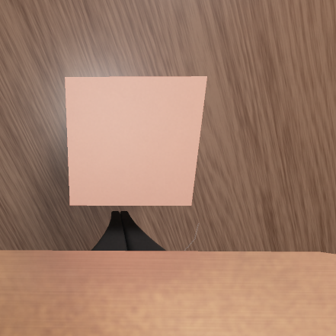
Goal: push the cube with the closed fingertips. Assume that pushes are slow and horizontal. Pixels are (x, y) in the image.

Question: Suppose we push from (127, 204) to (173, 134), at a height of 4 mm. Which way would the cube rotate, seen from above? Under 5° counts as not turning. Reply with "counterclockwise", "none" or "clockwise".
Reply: counterclockwise

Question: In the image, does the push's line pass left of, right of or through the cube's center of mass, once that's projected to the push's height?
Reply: Right of it

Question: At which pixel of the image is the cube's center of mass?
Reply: (124, 136)

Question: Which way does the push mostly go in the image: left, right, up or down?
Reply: up
